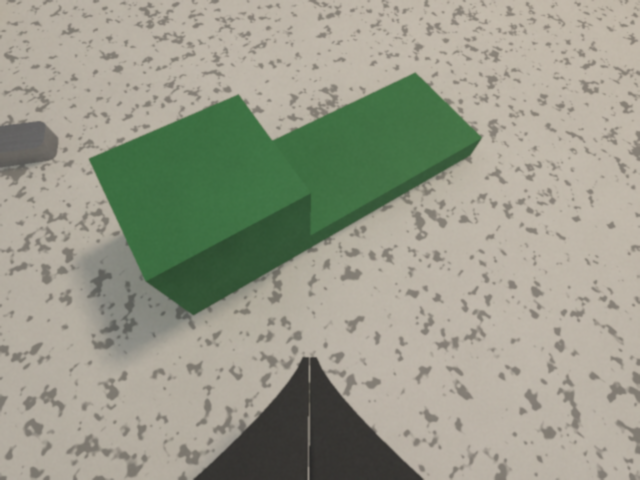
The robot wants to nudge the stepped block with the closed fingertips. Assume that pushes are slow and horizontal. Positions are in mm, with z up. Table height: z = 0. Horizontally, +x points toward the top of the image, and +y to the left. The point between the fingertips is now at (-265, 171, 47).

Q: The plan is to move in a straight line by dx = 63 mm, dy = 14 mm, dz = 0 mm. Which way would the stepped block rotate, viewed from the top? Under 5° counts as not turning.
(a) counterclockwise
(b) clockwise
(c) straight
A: c

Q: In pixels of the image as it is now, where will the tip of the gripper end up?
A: (273, 188)

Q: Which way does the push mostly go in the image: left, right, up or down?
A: up

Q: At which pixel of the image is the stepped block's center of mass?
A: (273, 187)

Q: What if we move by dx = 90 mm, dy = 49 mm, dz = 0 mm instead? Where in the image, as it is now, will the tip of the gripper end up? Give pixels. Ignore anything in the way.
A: (190, 130)

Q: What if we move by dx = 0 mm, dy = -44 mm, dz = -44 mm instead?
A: (414, 373)
